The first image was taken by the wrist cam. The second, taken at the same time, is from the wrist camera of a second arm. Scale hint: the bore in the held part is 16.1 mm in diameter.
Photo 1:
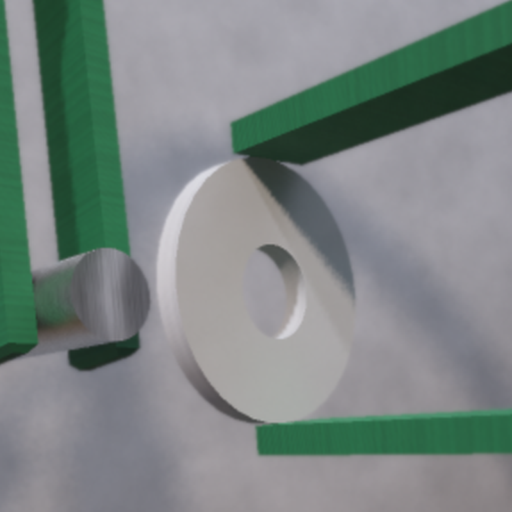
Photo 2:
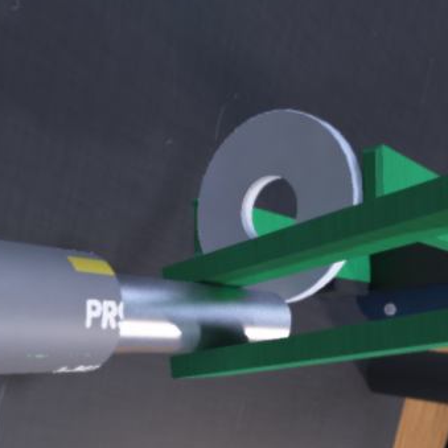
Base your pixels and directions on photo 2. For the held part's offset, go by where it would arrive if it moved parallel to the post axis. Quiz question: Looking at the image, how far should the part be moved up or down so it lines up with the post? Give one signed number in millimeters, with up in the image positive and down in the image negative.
-25.9 mm
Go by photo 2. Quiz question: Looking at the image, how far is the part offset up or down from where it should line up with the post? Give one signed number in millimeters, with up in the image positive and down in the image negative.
+25.9 mm
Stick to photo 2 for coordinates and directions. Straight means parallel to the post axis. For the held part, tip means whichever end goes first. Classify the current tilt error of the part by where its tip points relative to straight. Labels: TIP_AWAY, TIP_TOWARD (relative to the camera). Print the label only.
TIP_TOWARD
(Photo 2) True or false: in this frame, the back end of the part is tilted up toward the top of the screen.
True
